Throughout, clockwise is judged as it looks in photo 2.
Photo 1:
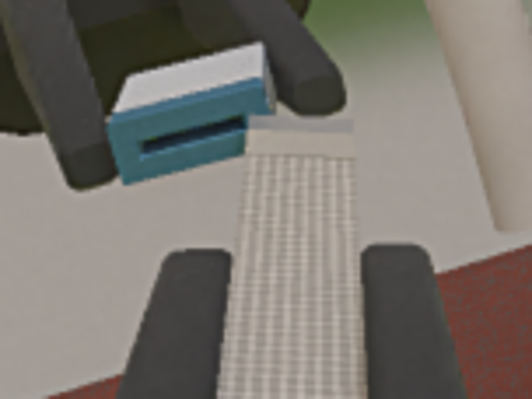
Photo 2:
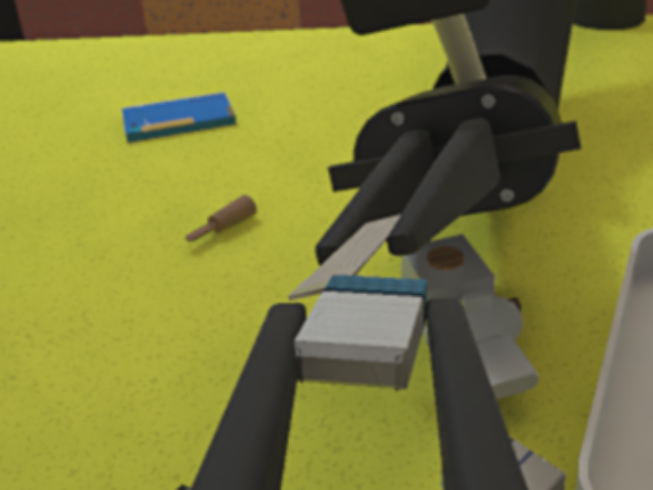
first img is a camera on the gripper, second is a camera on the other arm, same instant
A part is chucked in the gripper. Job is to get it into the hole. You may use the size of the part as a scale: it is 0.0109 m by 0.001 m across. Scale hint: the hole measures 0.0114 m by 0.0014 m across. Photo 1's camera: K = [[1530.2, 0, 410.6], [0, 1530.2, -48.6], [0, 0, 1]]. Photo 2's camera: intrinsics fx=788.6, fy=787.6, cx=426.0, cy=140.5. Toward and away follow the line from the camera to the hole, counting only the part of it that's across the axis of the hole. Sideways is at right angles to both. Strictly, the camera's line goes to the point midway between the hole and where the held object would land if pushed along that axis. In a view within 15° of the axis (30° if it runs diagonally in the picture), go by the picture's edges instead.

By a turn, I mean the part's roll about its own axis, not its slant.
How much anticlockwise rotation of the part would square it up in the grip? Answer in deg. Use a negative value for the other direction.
-4
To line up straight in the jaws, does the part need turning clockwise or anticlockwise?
clockwise
